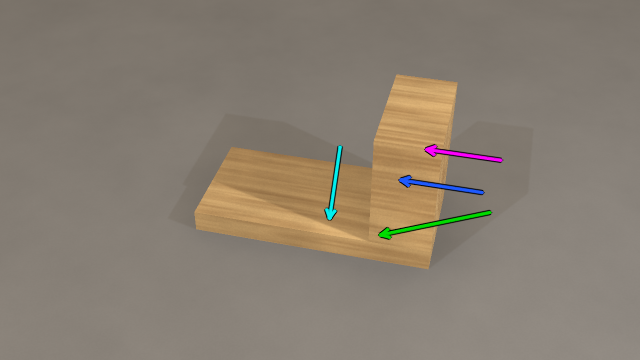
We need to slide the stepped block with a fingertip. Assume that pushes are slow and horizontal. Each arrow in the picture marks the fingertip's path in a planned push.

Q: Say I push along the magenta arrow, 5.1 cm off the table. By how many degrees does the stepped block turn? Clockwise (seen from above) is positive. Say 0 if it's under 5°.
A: 0
